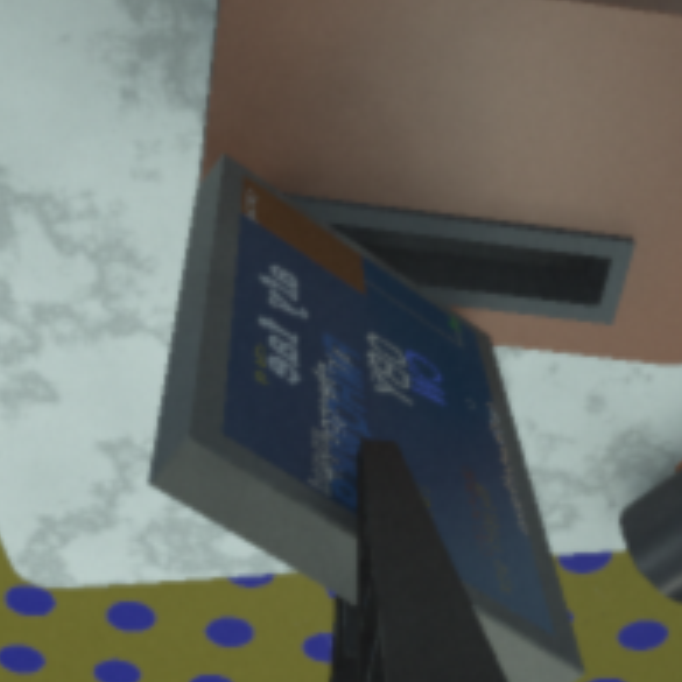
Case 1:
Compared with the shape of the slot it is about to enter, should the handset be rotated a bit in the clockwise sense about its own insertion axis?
No
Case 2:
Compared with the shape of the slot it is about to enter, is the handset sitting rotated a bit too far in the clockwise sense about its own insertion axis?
Yes
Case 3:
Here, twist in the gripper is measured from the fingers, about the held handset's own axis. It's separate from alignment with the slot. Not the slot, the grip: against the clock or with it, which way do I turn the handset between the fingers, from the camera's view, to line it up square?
against
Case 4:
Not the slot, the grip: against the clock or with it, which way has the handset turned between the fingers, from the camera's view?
with
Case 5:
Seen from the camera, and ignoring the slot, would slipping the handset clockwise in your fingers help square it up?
No
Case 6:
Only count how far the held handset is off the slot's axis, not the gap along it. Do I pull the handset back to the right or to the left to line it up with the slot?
right
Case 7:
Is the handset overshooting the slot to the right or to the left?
left
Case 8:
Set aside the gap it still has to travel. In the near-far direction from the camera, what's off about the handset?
It's too near the camera.
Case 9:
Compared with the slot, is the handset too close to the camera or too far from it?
Too close
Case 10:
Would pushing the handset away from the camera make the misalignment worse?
No
